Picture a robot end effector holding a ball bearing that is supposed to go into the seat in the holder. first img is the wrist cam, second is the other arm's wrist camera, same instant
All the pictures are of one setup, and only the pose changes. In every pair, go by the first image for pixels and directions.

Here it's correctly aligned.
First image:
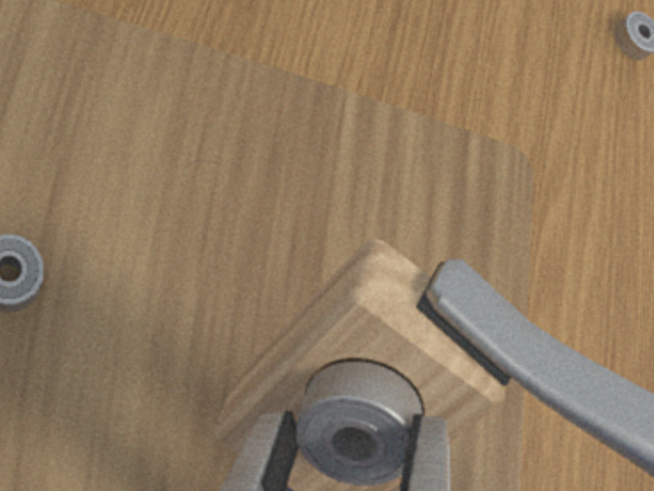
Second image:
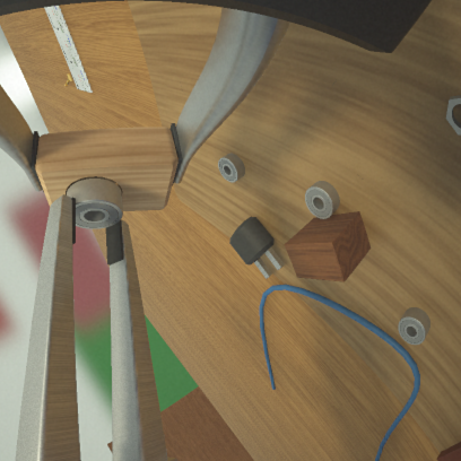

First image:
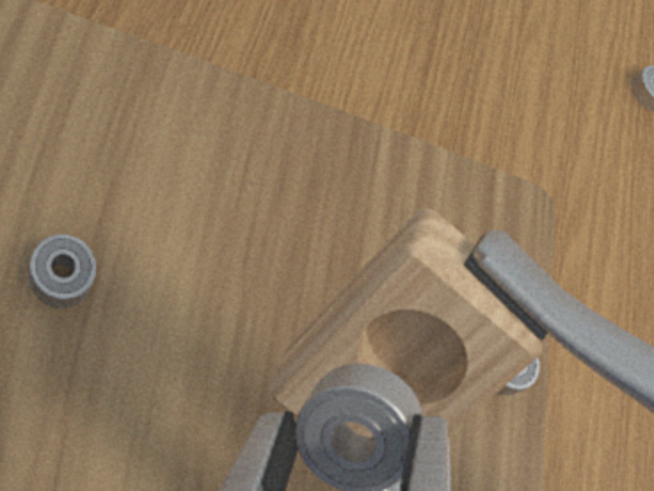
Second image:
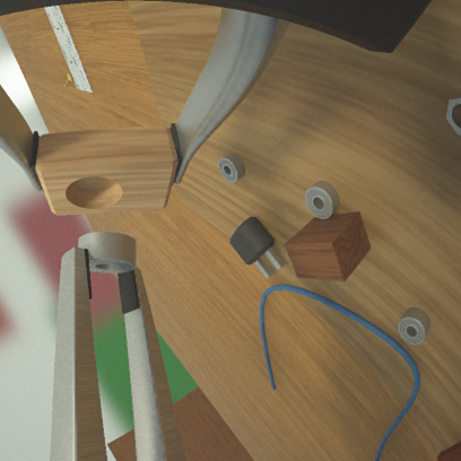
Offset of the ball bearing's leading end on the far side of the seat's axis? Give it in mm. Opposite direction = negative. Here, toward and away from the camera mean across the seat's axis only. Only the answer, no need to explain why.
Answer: 2
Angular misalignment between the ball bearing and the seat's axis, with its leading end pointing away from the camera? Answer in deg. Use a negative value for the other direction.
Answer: 7
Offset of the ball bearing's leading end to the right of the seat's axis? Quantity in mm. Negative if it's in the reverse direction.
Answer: -5
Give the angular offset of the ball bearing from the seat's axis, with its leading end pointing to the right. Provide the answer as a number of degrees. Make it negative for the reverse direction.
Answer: 4
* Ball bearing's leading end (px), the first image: [365, 417]
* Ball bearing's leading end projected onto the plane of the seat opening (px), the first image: [384, 359]
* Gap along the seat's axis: 18 mm

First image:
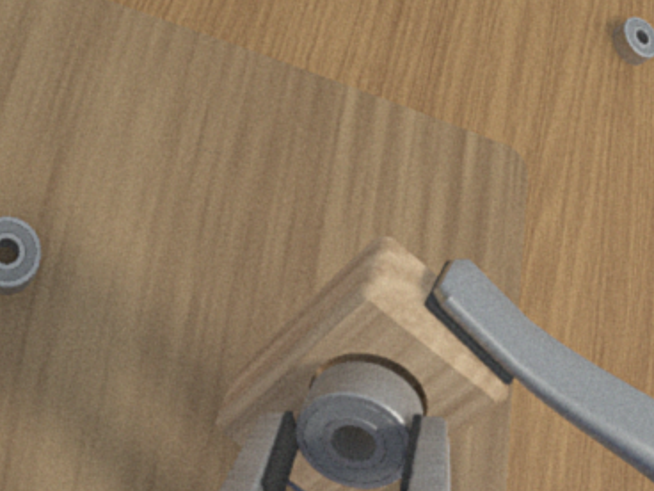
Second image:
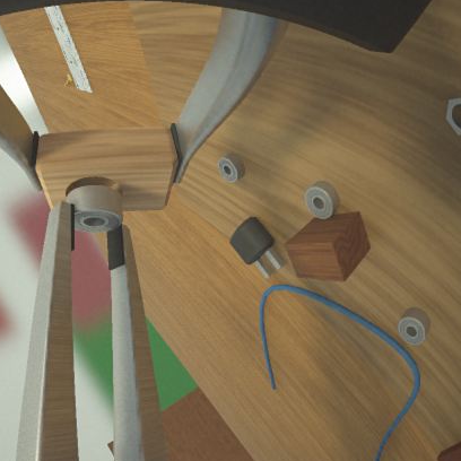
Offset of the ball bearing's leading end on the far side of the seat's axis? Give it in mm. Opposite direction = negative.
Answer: 0
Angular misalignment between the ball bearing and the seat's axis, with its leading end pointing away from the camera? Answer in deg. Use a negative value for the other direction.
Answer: 4
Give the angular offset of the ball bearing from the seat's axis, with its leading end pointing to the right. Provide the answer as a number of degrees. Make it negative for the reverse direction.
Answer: 3
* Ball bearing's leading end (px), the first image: [365, 410]
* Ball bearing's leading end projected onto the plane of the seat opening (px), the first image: [367, 401]
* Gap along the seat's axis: 2 mm

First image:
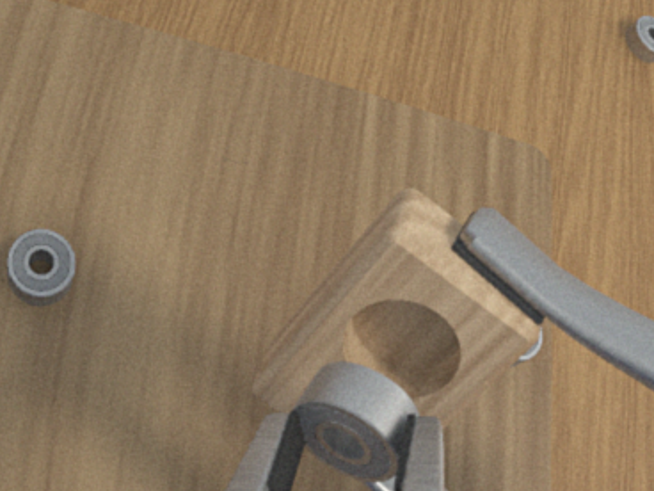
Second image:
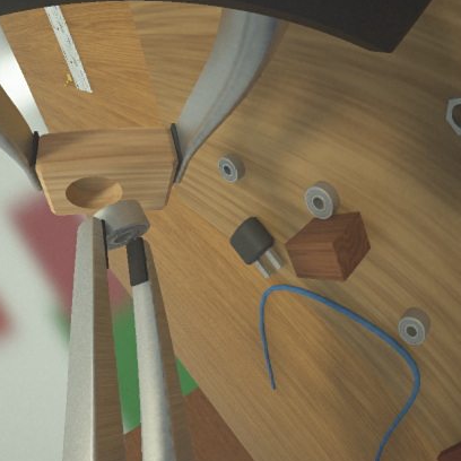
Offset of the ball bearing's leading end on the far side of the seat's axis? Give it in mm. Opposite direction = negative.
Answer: 6
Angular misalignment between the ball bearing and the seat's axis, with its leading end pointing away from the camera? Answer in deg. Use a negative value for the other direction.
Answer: -16
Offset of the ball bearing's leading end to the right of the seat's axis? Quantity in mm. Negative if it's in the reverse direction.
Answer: -3
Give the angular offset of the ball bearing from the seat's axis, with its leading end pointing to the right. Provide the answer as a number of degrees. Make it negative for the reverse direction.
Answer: 14
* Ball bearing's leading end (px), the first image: [367, 404]
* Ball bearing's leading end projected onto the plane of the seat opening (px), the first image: [376, 371]
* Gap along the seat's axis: 9 mm

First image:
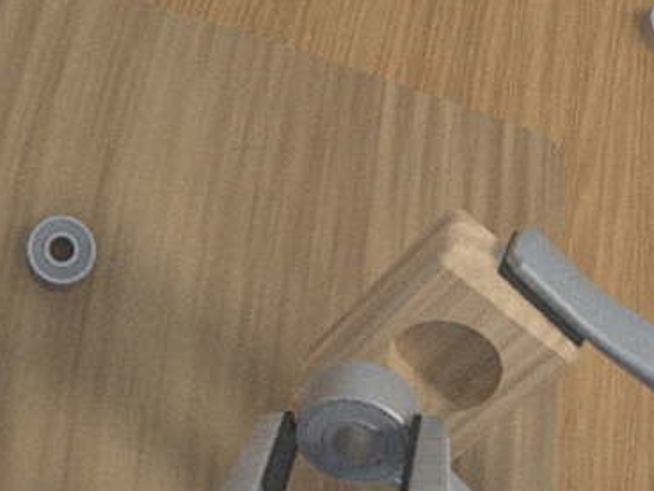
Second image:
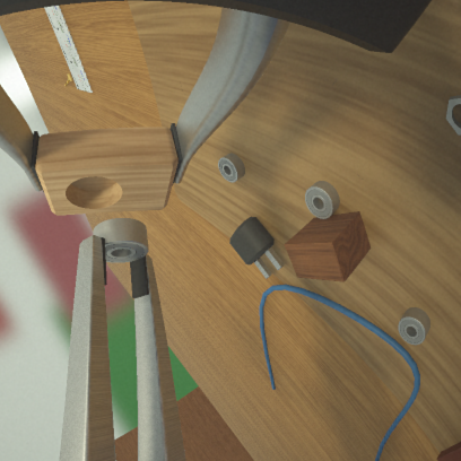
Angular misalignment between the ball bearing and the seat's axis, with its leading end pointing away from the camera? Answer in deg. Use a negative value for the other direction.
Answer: 0
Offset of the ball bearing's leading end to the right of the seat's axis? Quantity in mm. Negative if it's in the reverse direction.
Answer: -12
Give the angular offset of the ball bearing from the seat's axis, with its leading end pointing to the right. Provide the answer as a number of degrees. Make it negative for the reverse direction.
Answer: 0
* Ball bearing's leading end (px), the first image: [363, 407]
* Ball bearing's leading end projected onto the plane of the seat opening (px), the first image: [374, 366]
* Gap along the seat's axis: 11 mm
